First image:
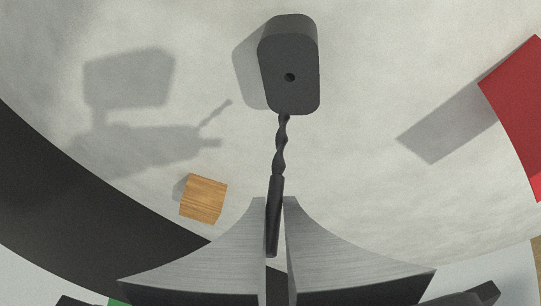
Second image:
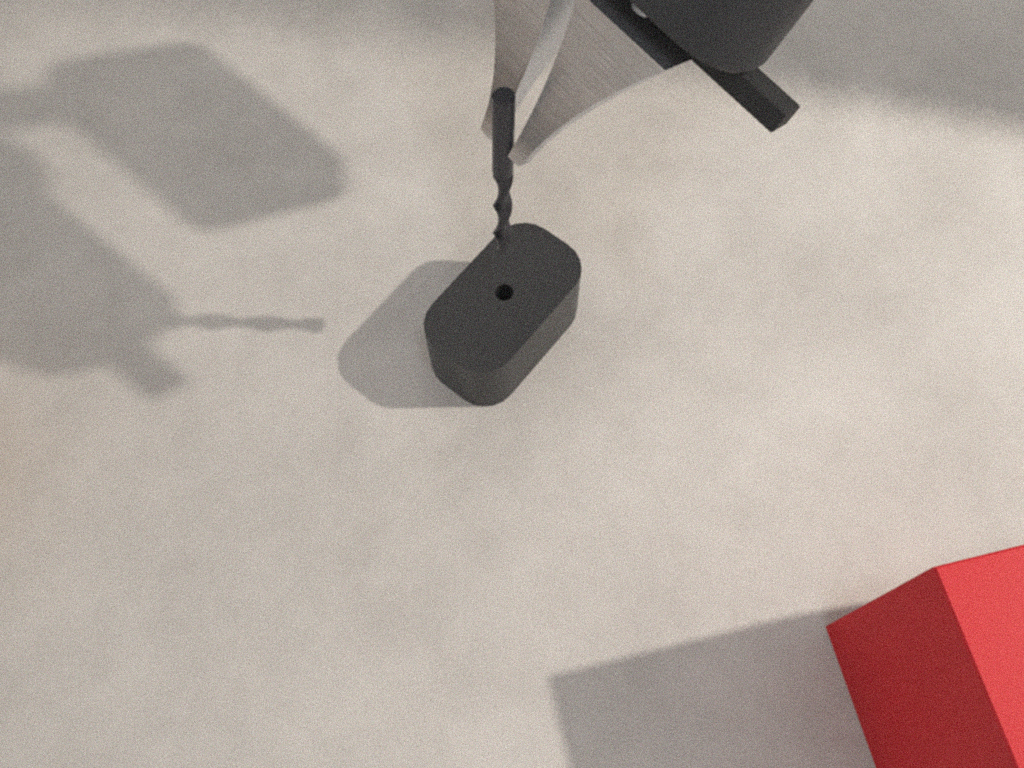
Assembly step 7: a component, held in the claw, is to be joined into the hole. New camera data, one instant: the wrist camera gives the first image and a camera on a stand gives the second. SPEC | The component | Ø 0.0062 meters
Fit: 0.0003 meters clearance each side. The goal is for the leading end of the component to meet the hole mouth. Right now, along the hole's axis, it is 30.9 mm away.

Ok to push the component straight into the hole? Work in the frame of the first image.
Yes. It's lined up and straight, so slide it straight in.
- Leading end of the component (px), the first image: (284, 111)
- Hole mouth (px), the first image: (289, 77)
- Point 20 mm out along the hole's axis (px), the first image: (287, 97)
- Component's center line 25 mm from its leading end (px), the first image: (280, 147)
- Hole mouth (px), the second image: (504, 292)
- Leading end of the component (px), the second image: (501, 246)
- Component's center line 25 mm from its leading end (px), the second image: (502, 203)
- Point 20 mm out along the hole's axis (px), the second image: (503, 264)
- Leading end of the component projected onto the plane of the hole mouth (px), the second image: (503, 291)
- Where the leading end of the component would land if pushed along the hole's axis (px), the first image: (289, 77)
